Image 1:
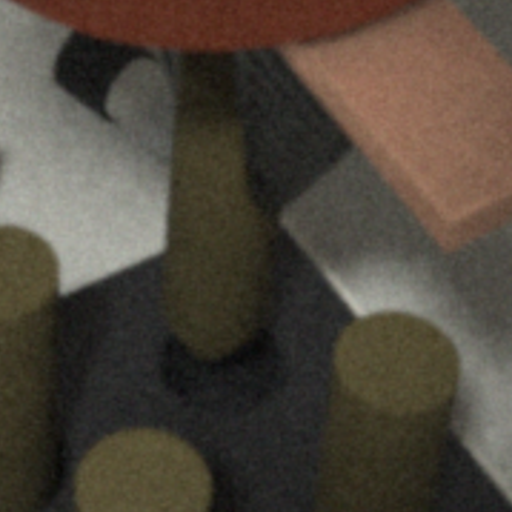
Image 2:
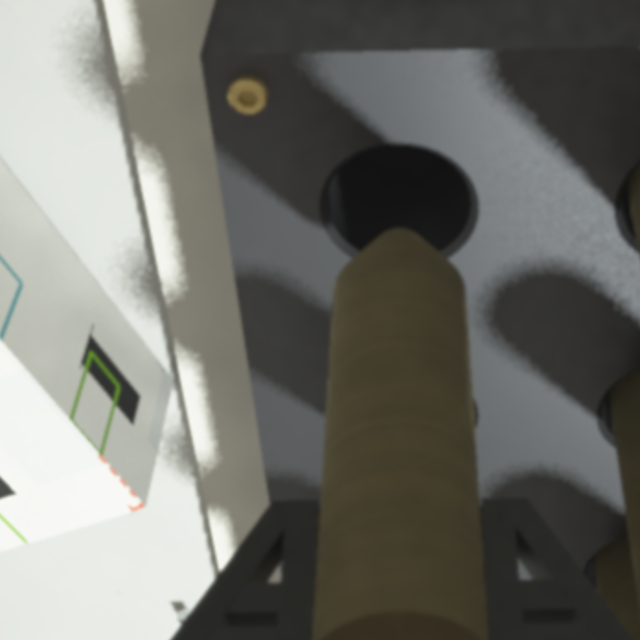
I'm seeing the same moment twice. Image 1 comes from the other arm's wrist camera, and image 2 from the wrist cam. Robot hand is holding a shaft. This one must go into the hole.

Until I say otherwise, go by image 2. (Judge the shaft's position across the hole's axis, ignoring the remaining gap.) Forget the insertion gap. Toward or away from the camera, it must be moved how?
Toward the camera
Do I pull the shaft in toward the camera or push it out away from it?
Pull it in toward the camera, 2.7 mm.
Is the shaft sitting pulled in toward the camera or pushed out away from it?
Pushed out away from the camera, 2.7 mm.
